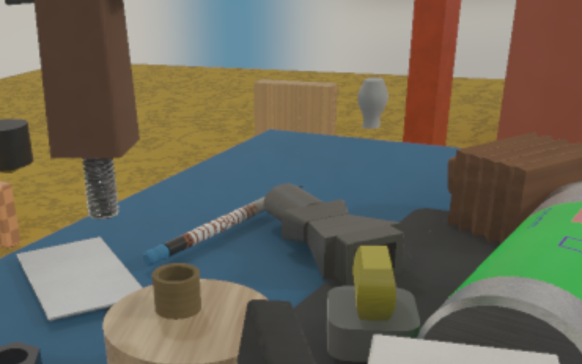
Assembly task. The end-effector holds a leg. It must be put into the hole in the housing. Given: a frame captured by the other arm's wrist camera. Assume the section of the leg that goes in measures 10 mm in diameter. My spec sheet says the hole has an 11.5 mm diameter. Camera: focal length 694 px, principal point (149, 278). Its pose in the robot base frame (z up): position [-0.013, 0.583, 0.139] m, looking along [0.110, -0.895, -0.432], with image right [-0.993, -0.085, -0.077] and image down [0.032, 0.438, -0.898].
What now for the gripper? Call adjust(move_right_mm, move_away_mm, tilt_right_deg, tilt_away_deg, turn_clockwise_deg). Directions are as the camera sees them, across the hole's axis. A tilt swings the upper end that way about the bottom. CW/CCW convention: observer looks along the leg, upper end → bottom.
adjust(21.1, -9.6, 0, 0, 0)
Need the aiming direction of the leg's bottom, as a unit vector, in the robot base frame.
[0.00, 0.00, -1.00]
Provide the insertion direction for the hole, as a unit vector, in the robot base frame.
[0.00, 0.00, -1.00]
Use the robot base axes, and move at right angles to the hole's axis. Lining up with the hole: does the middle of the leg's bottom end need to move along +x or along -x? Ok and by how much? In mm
22.2 mm -x
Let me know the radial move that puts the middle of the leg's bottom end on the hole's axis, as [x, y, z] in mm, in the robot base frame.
[-22.2, 6.7, 0.0]
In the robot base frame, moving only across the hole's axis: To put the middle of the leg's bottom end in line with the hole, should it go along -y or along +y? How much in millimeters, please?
6.7 mm +y
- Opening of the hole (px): (175, 273)
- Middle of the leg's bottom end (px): (103, 214)
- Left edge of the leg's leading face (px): (88, 215)
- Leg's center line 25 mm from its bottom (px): (95, 136)
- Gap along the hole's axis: 18.3 mm
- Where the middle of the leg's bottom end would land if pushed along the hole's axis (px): (109, 266)
